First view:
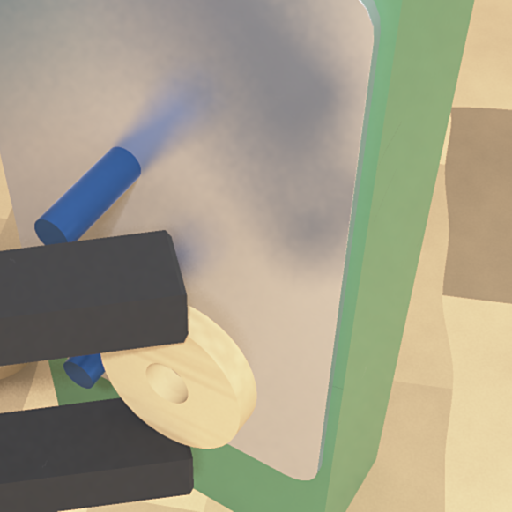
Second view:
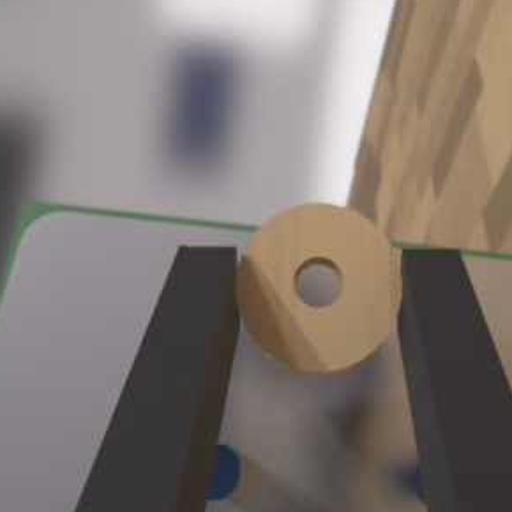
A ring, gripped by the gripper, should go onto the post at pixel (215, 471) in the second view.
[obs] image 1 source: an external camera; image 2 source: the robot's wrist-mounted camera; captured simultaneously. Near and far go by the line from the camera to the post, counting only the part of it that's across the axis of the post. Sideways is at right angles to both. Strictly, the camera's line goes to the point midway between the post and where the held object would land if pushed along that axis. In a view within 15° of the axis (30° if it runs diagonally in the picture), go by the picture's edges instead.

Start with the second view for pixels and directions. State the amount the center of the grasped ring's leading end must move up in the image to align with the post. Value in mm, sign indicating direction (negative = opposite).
-35
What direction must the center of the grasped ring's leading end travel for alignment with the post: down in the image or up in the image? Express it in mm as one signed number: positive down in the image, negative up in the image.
35
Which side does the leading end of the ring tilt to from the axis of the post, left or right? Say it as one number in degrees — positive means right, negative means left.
7
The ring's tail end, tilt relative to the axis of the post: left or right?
left
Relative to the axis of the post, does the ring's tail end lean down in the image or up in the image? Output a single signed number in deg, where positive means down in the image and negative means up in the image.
0
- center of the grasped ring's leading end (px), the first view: [185, 362]
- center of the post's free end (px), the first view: [51, 236]
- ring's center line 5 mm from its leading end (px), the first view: [172, 377]
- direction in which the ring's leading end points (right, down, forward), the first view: [0.61, -0.53, 0.59]
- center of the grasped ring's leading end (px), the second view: [318, 288]
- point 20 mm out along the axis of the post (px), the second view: [211, 478]
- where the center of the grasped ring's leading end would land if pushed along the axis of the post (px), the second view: [317, 291]
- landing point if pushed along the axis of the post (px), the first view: [193, 352]
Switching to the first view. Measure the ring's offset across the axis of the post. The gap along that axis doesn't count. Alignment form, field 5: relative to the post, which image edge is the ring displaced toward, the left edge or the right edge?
Right edge
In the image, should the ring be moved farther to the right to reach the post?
No
